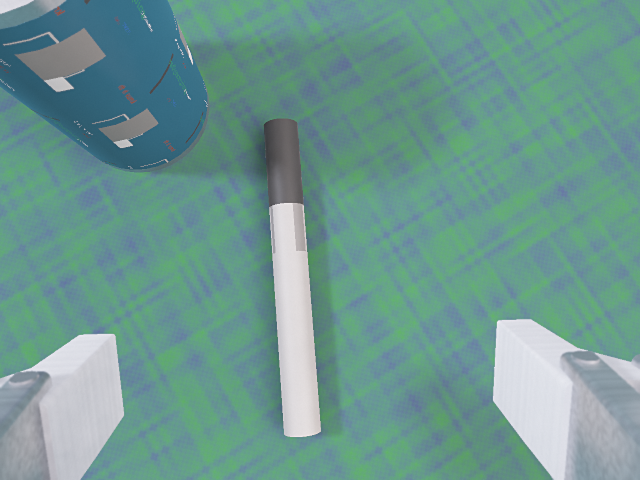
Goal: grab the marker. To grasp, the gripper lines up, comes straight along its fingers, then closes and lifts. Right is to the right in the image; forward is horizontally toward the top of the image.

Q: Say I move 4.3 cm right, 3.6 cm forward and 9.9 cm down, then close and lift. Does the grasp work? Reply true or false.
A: false

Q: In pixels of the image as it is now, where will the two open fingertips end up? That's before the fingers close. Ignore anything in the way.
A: [303, 266] and [500, 260]

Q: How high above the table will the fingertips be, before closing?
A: 0.7 cm

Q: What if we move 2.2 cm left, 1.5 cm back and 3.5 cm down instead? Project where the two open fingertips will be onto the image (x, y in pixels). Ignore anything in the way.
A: [88, 413] and [385, 401]

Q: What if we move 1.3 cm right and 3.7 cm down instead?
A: [206, 360] and [490, 350]
